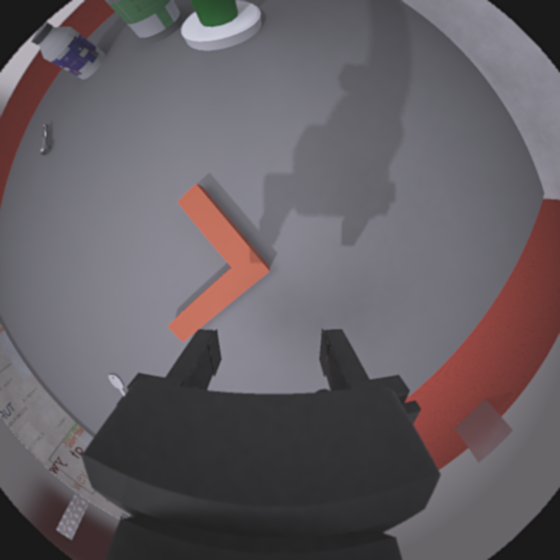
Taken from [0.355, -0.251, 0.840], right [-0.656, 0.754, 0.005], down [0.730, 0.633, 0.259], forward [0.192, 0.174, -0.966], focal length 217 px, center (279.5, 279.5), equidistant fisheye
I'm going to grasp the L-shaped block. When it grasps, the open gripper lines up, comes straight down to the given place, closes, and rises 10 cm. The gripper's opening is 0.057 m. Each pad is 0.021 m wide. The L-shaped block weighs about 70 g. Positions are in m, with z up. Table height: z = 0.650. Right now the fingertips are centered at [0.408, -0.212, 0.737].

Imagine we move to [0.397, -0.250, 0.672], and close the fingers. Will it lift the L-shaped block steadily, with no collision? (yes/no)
no

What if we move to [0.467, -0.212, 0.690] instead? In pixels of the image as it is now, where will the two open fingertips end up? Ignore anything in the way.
[196, 357] and [260, 360]

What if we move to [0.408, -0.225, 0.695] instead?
[219, 303] and [297, 303]

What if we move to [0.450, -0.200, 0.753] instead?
[195, 408] and [287, 414]

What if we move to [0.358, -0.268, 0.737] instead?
[191, 210] and [307, 205]
